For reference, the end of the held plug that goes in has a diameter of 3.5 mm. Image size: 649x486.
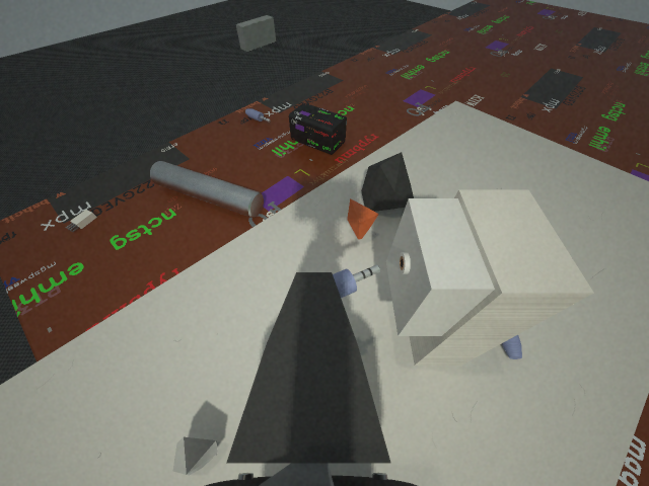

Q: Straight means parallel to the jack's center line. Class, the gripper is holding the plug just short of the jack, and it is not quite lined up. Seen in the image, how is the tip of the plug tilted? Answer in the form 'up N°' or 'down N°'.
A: up 21°

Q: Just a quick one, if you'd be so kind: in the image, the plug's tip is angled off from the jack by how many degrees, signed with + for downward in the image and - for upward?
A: -21°

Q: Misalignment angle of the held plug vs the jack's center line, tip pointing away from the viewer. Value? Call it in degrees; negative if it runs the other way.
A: 16

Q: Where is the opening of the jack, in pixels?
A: (401, 263)

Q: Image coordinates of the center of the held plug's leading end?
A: (378, 268)

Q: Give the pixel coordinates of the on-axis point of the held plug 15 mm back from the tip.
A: (348, 281)

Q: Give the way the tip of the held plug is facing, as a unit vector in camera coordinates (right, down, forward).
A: [0.90, -0.34, 0.28]

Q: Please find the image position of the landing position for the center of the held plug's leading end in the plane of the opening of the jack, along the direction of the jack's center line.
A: (402, 268)
